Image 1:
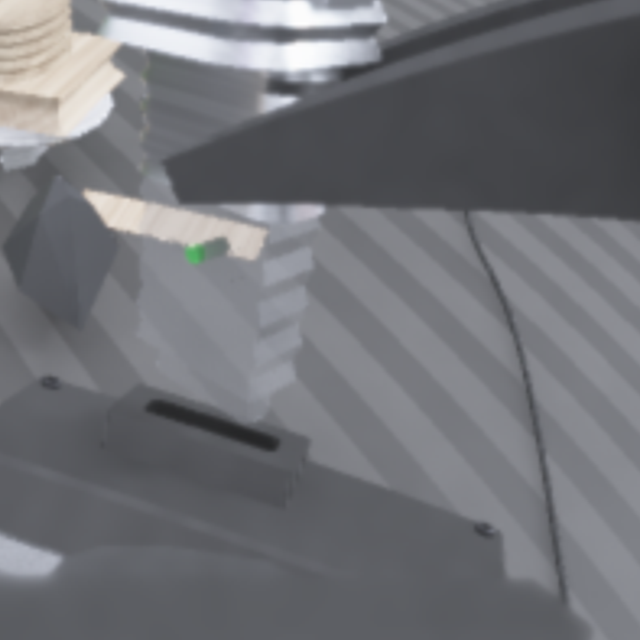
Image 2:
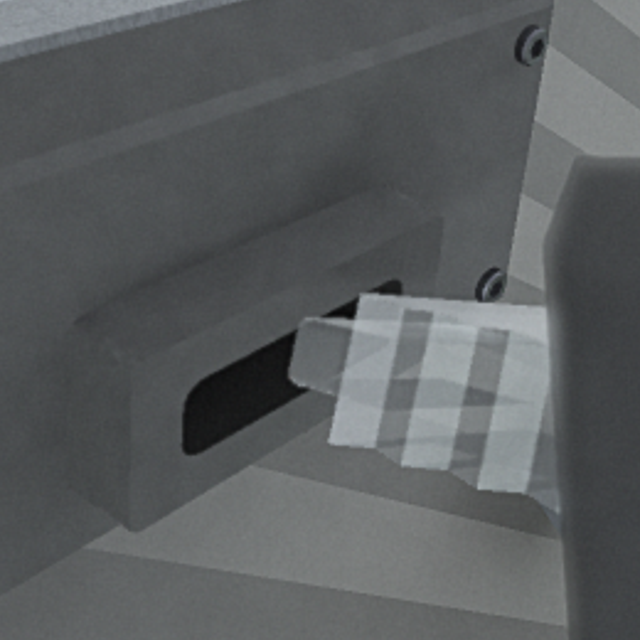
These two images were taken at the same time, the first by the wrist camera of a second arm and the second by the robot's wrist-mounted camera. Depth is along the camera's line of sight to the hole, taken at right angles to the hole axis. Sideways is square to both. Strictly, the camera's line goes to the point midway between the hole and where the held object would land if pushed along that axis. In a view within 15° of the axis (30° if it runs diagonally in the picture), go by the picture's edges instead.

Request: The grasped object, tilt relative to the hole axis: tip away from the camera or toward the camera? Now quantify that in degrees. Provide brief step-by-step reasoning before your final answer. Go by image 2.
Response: If it were straight, the grasped object would be seen about 60° from end-on
It's seen about 53° from end-on
Its tail end leans 60 - 53 = 7° toward the camera, so its tip points away from the camera
Answer: 7° away
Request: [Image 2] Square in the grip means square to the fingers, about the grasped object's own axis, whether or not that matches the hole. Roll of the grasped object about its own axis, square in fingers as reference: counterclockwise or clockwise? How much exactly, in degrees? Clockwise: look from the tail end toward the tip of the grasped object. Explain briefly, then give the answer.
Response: Across its tip, its midline runs from x=373, y=379 to x=385, y=321
Square in the fingers, that would run from x=382, y=375 to x=376, y=324
So it's rolled about 27° clockwise
Answer: 27° clockwise
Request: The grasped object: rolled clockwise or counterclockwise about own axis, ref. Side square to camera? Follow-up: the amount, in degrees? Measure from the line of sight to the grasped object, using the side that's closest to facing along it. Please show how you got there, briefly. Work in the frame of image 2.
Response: Across its tip, its midline runs from x=373, y=379 to x=385, y=321
Square to the camera, that would run from x=370, y=378 to x=388, y=321
So it's rolled about 9° counterclockwise
Answer: 9° counterclockwise
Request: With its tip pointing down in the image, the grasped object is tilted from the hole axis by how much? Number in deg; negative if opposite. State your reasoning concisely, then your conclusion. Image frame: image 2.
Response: Tip at x=379, y=350
10 mm back along its center line: x=464, y=372
If it were straight, that would be at x=458, y=398
The difference has a component of 24.6 px up in the image
At about 10.84 px/mm, that's 24.6 / 10.84 = 2.3 mm
Its tail end leans asin(2.3 / 10) = 13° that way, so its tip points down in the image
Answer: 13
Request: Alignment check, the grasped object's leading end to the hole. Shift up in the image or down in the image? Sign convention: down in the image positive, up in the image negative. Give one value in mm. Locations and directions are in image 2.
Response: 5.0
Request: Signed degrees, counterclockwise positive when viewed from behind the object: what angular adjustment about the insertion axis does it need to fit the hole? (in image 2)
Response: +27
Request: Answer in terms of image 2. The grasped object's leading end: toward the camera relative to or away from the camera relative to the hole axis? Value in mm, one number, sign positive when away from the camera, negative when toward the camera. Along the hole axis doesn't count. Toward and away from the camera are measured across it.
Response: -3.7
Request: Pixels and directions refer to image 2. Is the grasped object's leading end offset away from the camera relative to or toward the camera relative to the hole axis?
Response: toward
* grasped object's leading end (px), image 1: x=210, y=391
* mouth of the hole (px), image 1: x=212, y=424
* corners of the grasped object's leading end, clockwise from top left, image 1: x=157, y=370, x=177, y=361, x=266, y=414, x=245, y=425
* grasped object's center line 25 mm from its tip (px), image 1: x=221, y=276
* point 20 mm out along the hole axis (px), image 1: x=235, y=333
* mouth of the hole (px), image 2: x=300, y=362
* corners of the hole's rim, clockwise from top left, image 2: x=183, y=388, x=405, y=272, x=396, y=340, x=180, y=464
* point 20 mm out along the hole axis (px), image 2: x=452, y=457
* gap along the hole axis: 8.9 mm
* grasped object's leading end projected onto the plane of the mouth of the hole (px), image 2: x=312, y=309
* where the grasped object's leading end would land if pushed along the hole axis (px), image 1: x=200, y=432
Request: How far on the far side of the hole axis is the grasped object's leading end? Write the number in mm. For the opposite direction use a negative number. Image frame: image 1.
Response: -5.9
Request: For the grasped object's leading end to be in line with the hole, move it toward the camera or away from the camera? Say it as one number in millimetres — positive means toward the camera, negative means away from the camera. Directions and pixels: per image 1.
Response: -5.9
